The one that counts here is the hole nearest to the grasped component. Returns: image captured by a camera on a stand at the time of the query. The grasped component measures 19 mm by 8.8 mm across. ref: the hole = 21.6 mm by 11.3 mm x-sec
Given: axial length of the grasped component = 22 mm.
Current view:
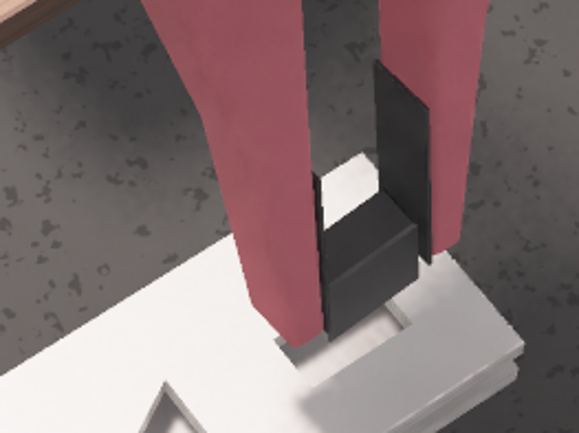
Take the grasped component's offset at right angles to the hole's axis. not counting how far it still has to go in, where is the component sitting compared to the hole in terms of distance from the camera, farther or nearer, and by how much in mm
nearer, 0.9 mm
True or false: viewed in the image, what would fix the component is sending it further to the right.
False
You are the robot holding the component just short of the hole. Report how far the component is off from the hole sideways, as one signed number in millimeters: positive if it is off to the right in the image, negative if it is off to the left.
+1.6 mm
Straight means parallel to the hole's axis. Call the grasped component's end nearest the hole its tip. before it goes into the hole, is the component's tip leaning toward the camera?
no
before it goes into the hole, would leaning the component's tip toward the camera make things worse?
no
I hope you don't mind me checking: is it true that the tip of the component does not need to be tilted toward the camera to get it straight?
No
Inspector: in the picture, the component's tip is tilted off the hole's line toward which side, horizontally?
Right
